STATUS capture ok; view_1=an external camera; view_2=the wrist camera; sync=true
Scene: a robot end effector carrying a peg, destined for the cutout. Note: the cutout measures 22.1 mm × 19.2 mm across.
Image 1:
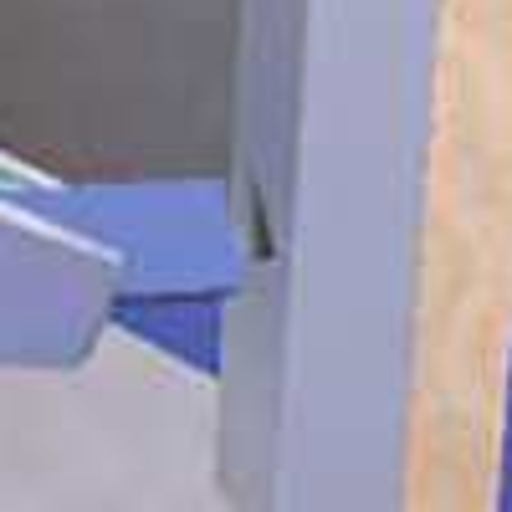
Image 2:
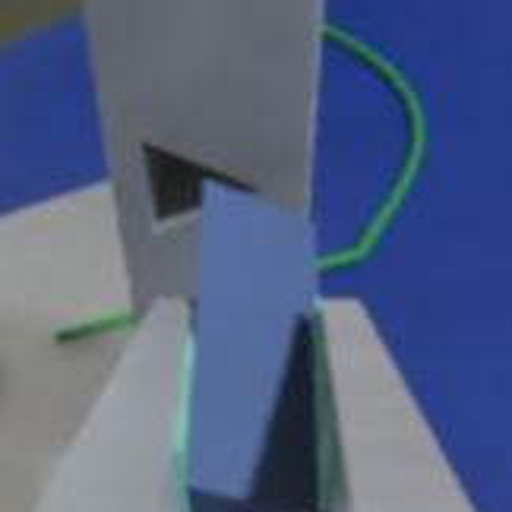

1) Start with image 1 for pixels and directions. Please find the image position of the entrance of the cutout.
(252, 222)
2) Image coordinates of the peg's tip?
(227, 255)
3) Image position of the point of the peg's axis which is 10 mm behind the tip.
(162, 259)
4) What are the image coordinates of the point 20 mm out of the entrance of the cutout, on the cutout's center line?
(124, 229)
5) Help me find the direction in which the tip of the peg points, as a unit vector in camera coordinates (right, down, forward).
[0.98, -0.04, 0.19]
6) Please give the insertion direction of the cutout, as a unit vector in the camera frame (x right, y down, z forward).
[0.98, -0.04, 0.19]
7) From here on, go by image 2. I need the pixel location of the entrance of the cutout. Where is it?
(185, 189)
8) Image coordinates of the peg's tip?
(243, 223)
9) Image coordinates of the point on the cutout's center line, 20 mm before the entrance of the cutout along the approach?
(177, 284)
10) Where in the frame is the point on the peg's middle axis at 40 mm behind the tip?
(237, 446)
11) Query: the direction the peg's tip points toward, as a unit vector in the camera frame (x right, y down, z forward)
[0.01, -0.75, 0.66]
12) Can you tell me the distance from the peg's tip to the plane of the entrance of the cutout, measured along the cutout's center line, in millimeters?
7 mm
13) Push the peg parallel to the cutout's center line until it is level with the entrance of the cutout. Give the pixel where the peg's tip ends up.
(243, 194)
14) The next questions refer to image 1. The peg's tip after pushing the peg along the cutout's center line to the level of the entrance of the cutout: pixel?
(270, 253)
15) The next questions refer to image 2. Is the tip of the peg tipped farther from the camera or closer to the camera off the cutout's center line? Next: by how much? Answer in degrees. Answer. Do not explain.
0.0 deg
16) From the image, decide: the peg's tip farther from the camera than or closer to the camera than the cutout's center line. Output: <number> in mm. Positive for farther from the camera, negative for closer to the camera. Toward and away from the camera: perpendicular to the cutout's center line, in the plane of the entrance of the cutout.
0
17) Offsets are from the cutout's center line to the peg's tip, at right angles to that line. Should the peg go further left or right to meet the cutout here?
left
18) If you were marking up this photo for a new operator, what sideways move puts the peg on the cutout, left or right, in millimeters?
Left, 10 mm
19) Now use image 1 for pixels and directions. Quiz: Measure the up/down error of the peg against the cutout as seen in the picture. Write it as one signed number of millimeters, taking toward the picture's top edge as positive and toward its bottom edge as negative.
-5 mm
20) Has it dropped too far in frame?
Yes
